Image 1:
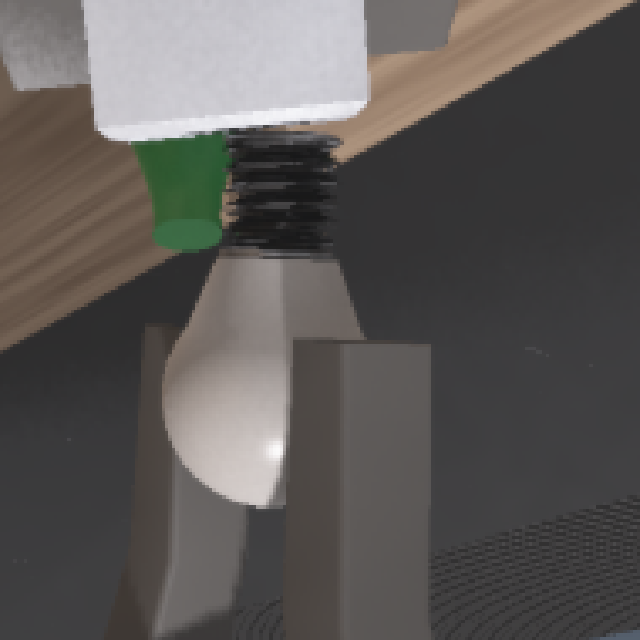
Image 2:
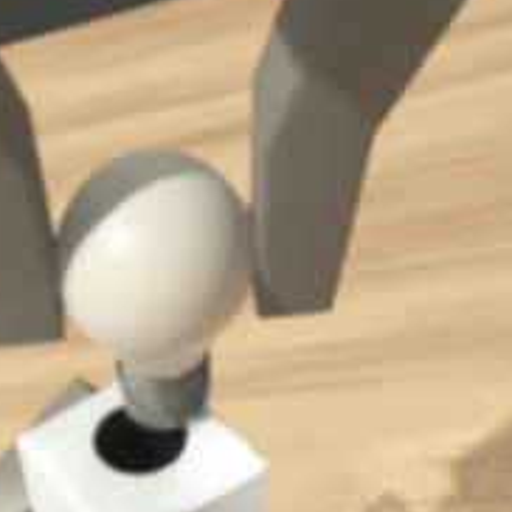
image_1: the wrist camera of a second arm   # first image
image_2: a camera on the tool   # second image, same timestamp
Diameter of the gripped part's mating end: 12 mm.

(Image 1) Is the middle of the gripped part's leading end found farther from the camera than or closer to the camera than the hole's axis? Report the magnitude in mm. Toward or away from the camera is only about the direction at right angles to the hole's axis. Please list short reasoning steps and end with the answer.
Image 1: leading end at (282, 136), hole at (245, 128)
Image 2: leading end at (166, 391), hole at (140, 437)
Let g be the gap along the axis, d the offset away from image 1's camera, and s the offset to the right in image 1
s ≈ 3.5 mm
In image 1 it looks 1.1 mm out along the axis: 1.0 g + 0.02 d = 1.1
In image 2 it looks 3.9 mm across the axis (right is positive): 0.86 d - 0.5 s = 3.9
Solving: g = 1.0 mm, d = 6.6 mm
Answer: 6.6 mm farther
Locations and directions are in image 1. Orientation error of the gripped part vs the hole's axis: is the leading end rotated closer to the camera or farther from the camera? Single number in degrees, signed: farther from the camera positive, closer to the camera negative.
5
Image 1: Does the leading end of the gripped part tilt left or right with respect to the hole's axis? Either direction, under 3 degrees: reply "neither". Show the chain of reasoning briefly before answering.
Leading end at (282, 136)
30 mm back along its center line: (269, 440)
If it were straight, that would be at (305, 436)
The difference has a component of 36.7 px left
At about 9.9 px/mm, that's 36.7 / 9.9 = 3.7 mm
Its tail end leans asin(3.7 / 30) = 7° that way, so its leading end points right
Answer: Right
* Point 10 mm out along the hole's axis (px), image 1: (254, 236)
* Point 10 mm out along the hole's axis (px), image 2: (134, 382)
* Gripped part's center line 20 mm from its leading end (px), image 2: (157, 291)
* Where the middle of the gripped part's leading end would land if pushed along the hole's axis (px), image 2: (166, 397)
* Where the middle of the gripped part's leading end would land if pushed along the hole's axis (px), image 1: (281, 126)
